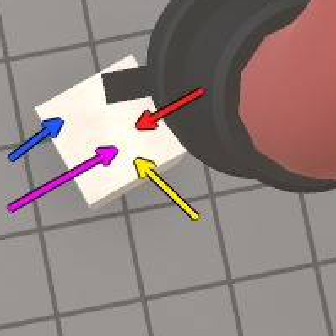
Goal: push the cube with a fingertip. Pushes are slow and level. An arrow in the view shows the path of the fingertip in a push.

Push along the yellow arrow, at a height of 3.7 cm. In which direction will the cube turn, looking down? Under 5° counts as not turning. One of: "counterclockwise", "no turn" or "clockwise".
no turn
